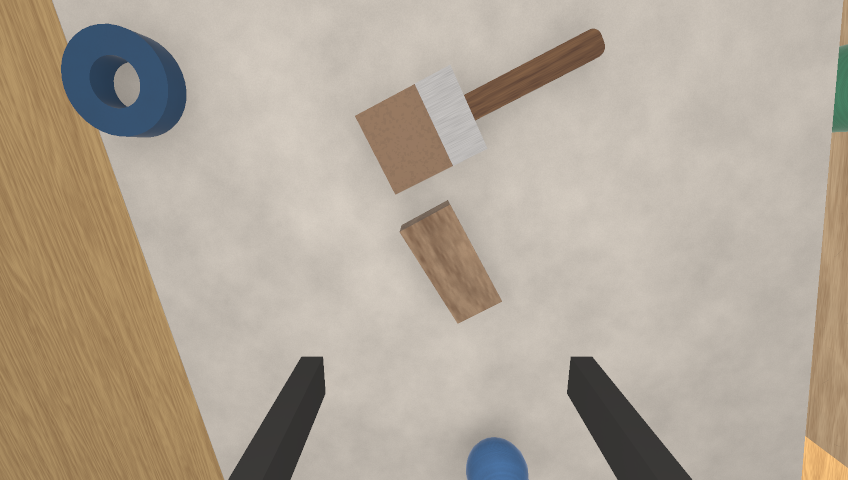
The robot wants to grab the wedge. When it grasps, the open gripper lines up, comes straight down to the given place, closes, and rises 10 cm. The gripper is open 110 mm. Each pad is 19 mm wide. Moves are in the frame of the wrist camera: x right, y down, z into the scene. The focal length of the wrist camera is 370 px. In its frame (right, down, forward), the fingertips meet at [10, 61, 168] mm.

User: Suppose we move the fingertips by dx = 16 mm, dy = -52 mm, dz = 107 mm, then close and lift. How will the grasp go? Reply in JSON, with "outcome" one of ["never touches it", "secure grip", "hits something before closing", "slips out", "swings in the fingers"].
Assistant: {"outcome": "secure grip"}

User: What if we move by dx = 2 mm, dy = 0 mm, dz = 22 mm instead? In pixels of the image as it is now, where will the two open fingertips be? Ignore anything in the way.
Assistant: [341, 358] and [556, 358]

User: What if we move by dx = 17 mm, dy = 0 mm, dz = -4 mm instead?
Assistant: [360, 376] and [609, 377]

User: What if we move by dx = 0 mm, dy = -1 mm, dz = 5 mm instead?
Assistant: [328, 368] and [564, 369]

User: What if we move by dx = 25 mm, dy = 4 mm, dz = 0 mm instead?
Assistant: [381, 383] and [623, 383]
